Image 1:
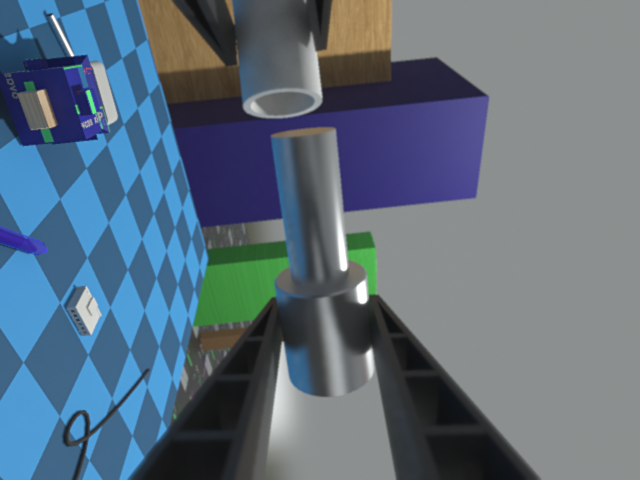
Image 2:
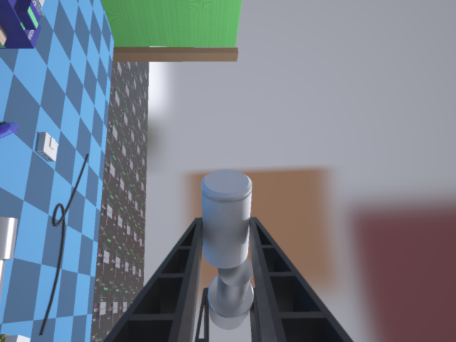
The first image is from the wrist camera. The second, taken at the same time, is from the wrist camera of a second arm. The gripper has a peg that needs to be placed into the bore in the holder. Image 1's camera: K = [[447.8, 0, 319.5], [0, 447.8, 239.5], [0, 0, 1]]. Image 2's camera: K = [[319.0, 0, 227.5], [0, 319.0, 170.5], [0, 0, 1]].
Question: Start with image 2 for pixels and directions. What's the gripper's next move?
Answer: Swing the peg's rear end 2° to the right and 23° toward the viewer, pivoting on its tip. Move the peg 4.3 mm to the left and 2.2 mm away from the viewer. Then slide it straight in.
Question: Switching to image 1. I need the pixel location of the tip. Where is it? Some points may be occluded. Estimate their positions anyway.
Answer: (303, 132)
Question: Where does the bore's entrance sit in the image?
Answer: (283, 104)
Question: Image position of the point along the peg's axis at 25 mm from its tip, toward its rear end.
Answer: (315, 234)
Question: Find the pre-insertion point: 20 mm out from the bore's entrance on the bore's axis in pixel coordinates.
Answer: (292, 187)
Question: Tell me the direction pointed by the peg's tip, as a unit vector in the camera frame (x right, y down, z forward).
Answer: [-0.11, -0.94, -0.33]
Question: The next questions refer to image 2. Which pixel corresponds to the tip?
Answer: (235, 269)
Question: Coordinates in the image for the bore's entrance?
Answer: (225, 251)
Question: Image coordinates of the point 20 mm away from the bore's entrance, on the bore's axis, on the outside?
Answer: (225, 283)
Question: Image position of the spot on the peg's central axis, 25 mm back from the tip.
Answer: (232, 286)
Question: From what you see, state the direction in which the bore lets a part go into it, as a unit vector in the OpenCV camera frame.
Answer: [0.01, -0.86, -0.51]
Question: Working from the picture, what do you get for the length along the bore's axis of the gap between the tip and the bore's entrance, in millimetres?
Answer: 8.0
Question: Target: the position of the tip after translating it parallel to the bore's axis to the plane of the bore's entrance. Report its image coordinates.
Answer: (235, 255)
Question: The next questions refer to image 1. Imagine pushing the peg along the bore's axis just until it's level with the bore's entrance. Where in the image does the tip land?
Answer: (299, 98)
